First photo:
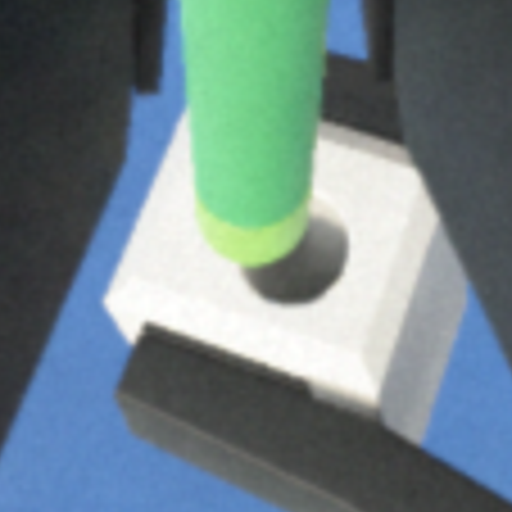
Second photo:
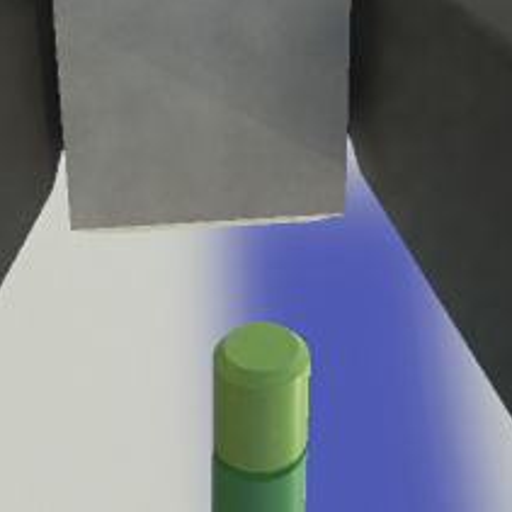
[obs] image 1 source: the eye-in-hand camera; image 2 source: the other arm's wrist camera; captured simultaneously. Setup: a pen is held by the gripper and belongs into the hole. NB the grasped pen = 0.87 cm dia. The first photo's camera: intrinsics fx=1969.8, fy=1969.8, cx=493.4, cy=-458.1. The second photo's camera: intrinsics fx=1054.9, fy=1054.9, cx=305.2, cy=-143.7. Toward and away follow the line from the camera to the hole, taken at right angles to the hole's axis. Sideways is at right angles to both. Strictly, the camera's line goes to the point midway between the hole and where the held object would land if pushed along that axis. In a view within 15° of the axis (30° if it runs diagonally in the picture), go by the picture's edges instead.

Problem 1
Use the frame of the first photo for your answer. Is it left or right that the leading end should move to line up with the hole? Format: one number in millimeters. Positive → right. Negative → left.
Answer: +2.1
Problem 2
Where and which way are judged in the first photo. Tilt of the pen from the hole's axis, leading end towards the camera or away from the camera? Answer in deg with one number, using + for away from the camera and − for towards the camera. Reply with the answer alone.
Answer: +3
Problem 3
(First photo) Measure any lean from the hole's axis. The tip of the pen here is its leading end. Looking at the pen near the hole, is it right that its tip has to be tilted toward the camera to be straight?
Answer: Yes
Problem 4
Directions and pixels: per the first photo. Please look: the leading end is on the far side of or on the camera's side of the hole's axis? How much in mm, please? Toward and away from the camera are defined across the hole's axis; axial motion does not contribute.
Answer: 2.0 mm to the camera's side
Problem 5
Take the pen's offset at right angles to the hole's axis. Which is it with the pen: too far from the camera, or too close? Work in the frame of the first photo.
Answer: Too close to the camera, 2.0 mm.
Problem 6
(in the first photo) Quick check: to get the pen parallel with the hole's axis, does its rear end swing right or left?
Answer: left
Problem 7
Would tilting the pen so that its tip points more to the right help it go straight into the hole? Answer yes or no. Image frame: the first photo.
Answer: yes
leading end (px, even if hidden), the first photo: (252, 209)
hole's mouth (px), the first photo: (294, 247)
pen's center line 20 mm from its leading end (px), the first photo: (254, 121)
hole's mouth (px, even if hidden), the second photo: (225, 162)
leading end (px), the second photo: (261, 345)
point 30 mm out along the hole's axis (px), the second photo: (230, 441)
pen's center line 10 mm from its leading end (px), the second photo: (259, 442)
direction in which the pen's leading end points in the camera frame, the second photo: [0.03, -0.98, -0.20]
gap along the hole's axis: 19.5 mm
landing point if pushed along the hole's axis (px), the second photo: (259, 158)
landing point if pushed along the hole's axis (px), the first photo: (278, 279)
